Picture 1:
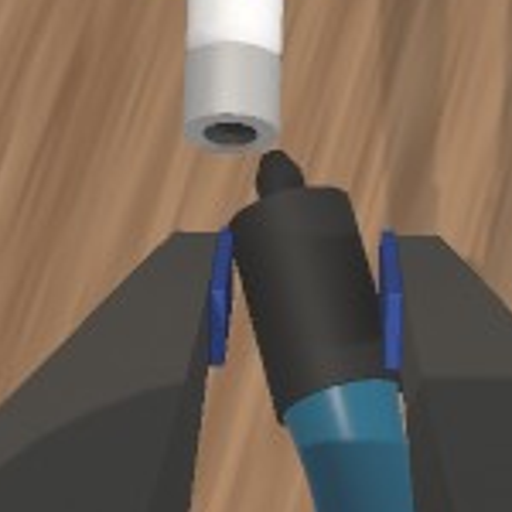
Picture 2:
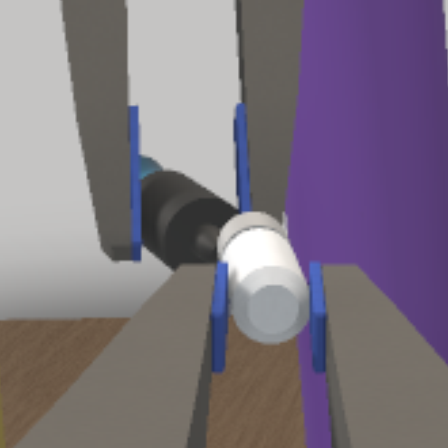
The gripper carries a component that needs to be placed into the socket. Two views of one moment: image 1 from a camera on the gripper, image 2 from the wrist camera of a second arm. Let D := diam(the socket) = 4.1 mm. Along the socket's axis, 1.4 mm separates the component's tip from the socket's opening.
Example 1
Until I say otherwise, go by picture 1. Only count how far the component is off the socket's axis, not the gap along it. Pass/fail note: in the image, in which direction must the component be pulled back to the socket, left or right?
Left
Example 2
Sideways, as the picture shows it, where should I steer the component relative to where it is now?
Further left
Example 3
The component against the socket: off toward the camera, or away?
away
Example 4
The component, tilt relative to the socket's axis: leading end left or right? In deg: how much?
Left, 16°
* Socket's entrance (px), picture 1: [230, 134]
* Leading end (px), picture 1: [272, 155]
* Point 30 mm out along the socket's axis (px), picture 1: [216, 508]
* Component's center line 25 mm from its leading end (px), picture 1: [354, 452]
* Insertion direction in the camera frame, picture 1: [0.01, -0.89, 0.45]
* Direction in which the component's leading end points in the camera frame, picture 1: [-0.26, -0.86, 0.43]
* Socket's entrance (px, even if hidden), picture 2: [252, 246]
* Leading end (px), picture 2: [221, 252]
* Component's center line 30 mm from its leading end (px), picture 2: [143, 194]
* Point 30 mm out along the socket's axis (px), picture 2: [233, 187]
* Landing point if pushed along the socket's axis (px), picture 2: [222, 255]
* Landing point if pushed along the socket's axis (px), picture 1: [272, 139]
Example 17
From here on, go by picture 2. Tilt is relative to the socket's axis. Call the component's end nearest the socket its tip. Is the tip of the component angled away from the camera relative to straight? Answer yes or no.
yes
